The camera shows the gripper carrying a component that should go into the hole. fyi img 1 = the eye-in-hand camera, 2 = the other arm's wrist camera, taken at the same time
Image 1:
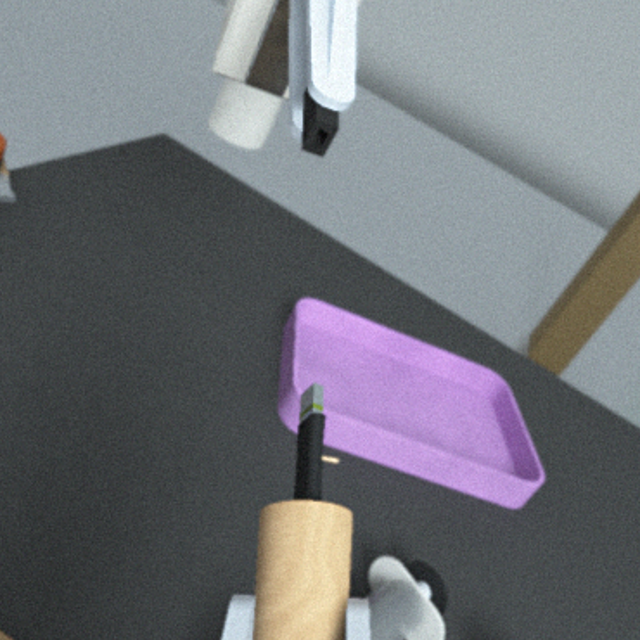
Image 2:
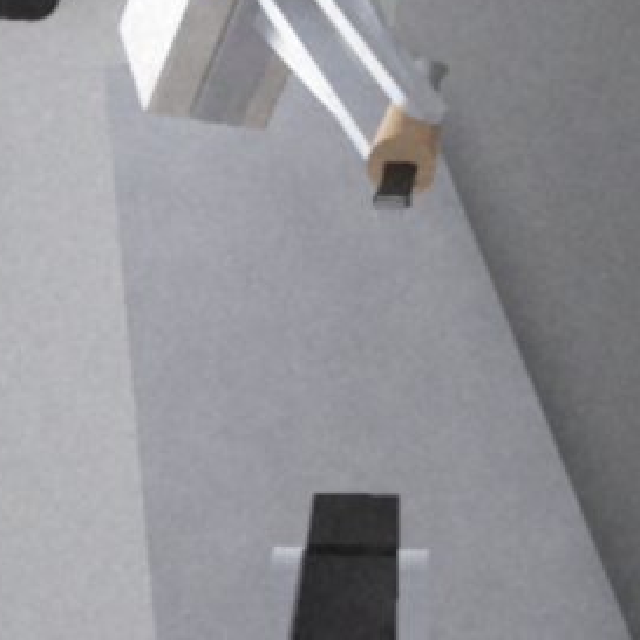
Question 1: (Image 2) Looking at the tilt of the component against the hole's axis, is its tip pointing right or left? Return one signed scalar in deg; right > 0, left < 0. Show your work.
Tip at [388, 215]
50 mm back along its center line: [414, 113]
If it were straight, that would be at [394, 112]
The difference has a component of 20.2 px right
At about 4.22 px/mm, that's 20.2 / 4.22 = 4.8 mm
Its rear end leans asin(4.8 / 50) = 6° that way, so its tip points left
Final answer: -6
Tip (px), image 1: [313, 389]
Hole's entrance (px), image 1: [319, 139]
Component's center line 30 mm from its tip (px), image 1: [302, 583]
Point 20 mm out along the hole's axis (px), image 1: [319, 195]
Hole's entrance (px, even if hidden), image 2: [356, 513]
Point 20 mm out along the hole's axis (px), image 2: [366, 391]
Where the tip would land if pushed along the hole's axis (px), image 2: [370, 514]
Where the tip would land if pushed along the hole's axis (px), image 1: [317, 144]
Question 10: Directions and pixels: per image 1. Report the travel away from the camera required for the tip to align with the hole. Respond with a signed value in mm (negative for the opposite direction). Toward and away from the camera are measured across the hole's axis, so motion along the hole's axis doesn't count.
-1.4
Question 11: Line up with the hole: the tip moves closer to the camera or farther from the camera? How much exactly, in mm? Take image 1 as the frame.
Closer, 1.4 mm
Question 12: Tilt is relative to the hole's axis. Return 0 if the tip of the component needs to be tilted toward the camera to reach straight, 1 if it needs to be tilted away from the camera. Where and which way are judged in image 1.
1
